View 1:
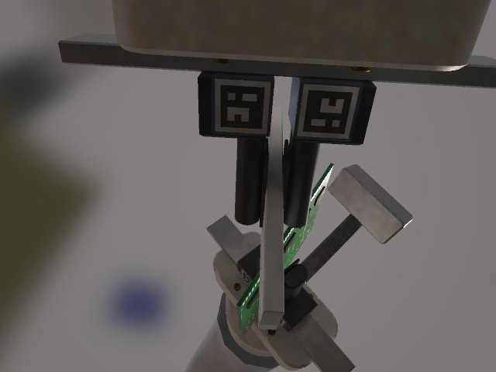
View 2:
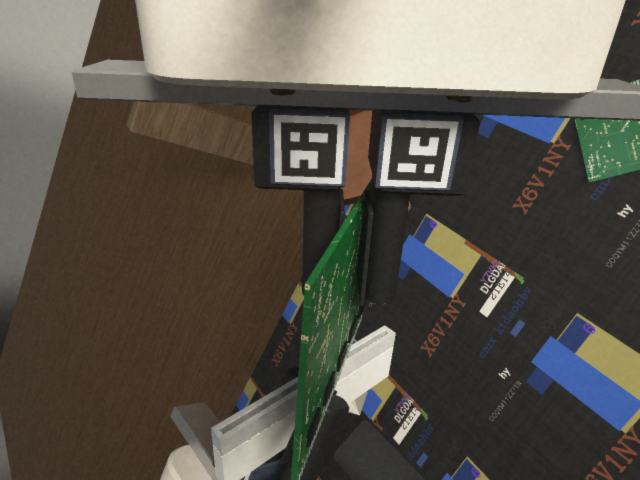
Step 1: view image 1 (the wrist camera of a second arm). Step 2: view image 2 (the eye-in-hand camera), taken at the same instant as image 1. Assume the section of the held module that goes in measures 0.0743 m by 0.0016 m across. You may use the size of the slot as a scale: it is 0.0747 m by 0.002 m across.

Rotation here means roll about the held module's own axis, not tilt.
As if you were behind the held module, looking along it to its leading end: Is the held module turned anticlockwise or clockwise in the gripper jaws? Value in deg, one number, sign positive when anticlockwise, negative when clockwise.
-17
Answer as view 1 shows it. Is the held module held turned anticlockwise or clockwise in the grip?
Anticlockwise
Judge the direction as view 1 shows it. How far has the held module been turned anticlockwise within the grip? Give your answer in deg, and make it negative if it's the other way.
17
